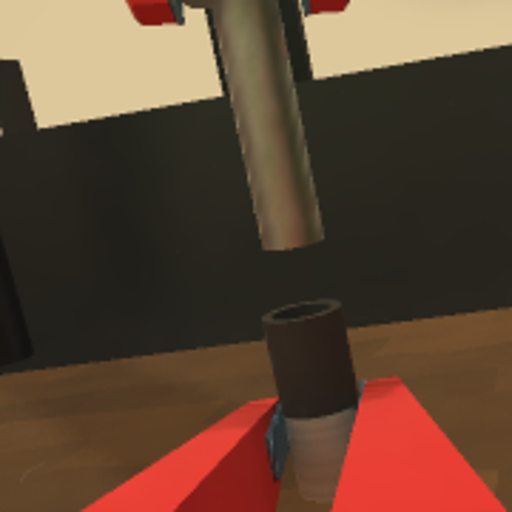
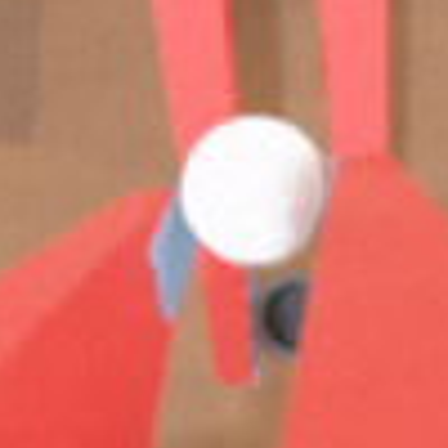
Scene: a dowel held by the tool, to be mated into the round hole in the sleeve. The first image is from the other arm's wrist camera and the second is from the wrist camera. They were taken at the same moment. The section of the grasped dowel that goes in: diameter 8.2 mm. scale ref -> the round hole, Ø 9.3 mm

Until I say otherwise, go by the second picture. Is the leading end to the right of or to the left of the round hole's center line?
left
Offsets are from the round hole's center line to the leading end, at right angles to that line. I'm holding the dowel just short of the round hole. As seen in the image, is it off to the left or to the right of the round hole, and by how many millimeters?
To the left, 3.5 mm
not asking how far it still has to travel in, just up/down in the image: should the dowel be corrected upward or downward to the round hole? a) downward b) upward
a
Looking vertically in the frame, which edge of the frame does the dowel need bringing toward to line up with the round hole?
The bottom edge
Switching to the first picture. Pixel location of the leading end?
(293, 243)
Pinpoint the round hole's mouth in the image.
(301, 311)
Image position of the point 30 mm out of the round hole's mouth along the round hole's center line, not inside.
(259, 107)
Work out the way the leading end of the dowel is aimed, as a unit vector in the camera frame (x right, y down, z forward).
[0.16, 0.95, 0.27]
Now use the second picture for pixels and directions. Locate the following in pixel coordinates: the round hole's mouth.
(295, 317)
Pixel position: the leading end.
(267, 216)
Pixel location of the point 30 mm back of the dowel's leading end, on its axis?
(258, 197)
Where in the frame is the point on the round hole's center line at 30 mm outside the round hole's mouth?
(292, 319)
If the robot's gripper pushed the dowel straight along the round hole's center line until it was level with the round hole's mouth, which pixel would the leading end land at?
(270, 222)
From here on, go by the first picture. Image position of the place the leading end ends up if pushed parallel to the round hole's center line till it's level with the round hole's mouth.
(311, 329)
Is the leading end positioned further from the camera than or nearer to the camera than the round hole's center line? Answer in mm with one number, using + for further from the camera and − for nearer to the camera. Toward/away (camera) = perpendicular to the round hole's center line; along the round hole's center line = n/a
-13.2
